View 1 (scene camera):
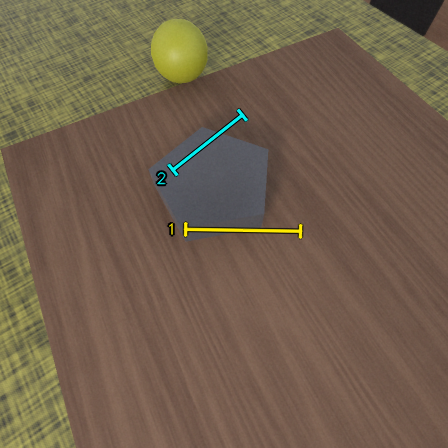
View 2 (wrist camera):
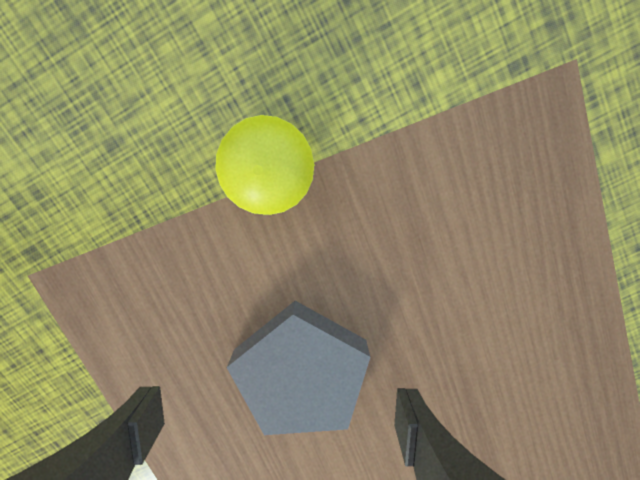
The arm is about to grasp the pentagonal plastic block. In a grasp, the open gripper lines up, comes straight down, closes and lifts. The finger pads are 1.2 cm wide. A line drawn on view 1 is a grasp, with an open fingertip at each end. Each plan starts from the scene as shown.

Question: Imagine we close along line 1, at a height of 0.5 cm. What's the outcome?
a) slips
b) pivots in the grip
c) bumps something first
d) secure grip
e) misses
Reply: c

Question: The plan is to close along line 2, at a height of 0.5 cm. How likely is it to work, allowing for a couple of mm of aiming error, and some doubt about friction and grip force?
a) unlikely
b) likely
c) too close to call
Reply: a
